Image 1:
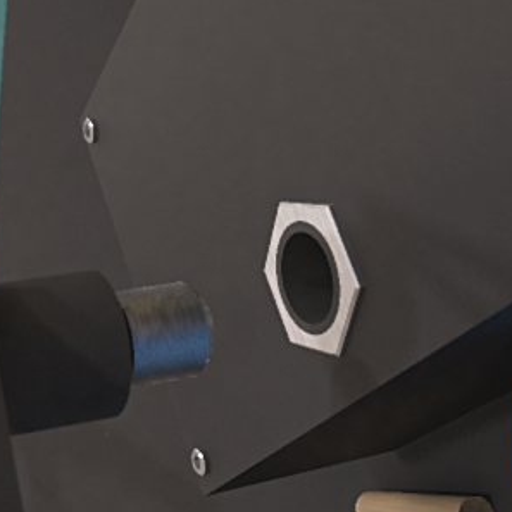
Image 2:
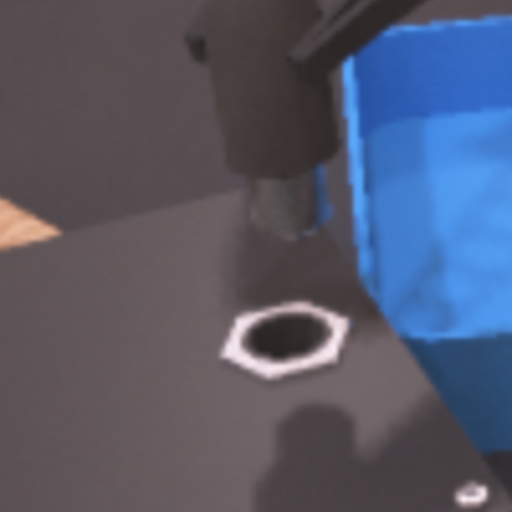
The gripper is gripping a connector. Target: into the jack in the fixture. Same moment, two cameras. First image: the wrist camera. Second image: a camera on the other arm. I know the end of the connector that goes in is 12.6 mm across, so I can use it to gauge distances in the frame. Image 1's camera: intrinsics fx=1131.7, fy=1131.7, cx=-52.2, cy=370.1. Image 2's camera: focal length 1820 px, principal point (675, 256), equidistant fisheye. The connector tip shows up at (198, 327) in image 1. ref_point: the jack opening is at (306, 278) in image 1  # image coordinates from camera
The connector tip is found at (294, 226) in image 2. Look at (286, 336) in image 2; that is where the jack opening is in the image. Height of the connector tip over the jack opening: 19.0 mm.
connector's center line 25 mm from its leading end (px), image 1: (18, 357)
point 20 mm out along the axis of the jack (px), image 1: (173, 305)
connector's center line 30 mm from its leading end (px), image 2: (268, 62)
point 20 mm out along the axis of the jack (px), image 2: (272, 235)
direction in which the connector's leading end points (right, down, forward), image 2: [0.05, 0.87, 0.49]
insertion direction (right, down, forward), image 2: [0.01, 0.86, 0.51]
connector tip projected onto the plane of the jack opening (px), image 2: (307, 322)
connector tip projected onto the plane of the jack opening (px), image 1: (326, 301)

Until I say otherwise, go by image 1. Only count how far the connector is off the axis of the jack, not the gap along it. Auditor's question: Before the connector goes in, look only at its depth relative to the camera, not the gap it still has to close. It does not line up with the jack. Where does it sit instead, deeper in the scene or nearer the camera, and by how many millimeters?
Nearer the camera, 4 mm

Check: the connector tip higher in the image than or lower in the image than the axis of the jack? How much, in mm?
lower, 4 mm

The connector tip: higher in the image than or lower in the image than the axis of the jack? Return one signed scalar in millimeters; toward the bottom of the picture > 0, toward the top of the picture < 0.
4

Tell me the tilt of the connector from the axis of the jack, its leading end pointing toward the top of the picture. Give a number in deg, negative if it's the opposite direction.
-2

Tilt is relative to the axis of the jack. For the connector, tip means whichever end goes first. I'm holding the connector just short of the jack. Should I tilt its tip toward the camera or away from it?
Toward the camera.
